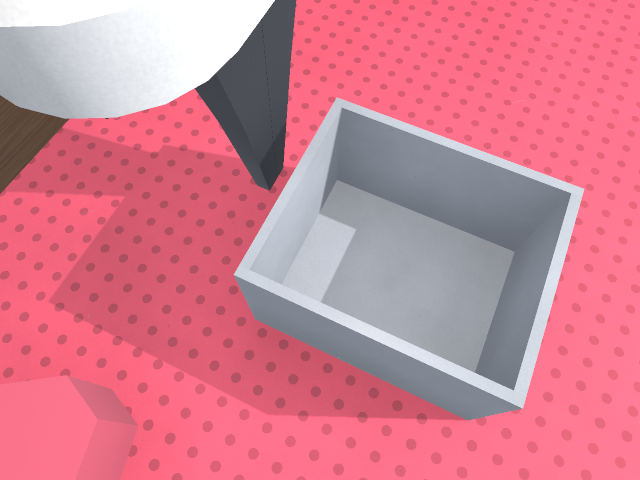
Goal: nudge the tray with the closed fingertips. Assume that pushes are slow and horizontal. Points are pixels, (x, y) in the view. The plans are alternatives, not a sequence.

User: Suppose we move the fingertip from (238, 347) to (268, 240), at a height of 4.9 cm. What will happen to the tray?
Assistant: It slides, and turns clockwise by about 20° (seen from above).

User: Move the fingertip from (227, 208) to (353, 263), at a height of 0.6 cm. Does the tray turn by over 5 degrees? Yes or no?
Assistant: No

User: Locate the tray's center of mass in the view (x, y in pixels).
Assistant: (400, 265)

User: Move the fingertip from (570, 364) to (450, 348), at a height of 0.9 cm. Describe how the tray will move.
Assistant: It slides, and turns clockwise by about 5° (seen from above).

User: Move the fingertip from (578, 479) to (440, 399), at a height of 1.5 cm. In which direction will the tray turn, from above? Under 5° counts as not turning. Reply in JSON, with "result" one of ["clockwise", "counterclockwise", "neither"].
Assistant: {"result": "clockwise"}

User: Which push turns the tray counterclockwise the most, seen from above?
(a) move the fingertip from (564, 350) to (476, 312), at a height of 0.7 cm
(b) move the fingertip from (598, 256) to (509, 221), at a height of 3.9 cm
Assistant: (b)
